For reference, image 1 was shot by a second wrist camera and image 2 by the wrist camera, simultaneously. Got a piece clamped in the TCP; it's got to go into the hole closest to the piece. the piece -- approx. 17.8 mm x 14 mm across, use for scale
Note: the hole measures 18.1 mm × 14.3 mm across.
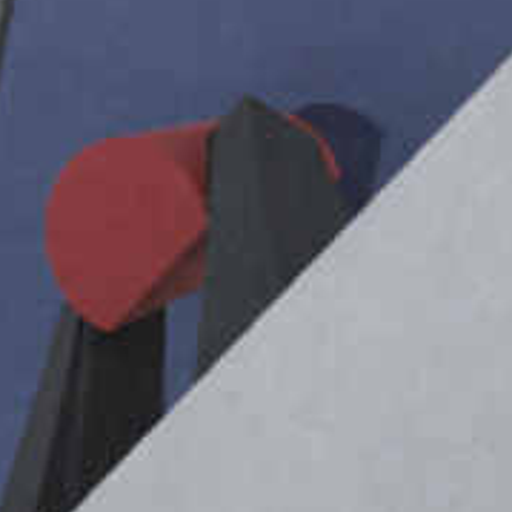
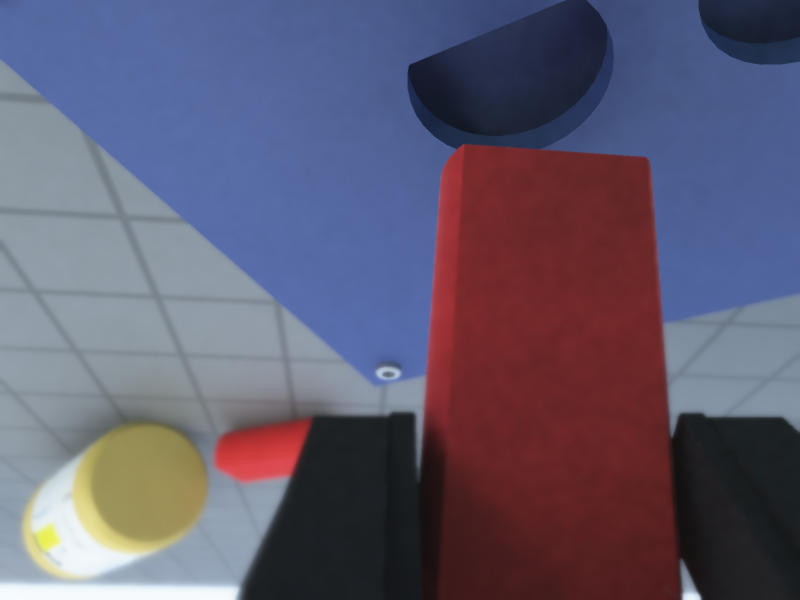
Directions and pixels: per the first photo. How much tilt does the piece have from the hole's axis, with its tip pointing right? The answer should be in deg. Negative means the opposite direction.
+6
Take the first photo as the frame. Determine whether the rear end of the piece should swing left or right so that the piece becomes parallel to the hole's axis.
right
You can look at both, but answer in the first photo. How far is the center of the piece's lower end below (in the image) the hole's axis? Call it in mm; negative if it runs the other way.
-0.7
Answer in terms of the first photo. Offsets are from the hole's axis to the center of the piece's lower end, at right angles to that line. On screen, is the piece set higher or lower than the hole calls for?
higher
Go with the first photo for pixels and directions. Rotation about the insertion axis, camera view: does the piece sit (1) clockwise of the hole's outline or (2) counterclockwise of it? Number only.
1
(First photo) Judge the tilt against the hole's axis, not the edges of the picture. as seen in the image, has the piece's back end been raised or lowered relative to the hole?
it's been raised.
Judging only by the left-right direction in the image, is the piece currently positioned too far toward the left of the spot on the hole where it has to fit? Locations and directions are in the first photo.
Yes
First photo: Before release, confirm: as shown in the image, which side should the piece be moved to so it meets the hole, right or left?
Right
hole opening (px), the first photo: [331, 174]
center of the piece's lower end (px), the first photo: [271, 186]
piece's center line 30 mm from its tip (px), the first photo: [149, 226]
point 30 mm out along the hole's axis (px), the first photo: [256, 272]
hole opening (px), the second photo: [508, 80]
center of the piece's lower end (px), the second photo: [542, 185]
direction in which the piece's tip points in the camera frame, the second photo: [0.08, -0.92, 0.38]
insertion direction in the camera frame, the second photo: [0.00, -0.83, 0.56]
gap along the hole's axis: 8.5 mm
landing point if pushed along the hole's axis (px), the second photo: [531, 120]
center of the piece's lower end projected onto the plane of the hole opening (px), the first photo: [291, 163]
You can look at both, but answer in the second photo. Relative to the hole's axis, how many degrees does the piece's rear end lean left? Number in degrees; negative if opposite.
+8
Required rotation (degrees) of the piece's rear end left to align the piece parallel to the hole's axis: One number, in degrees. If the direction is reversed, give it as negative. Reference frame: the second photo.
-8
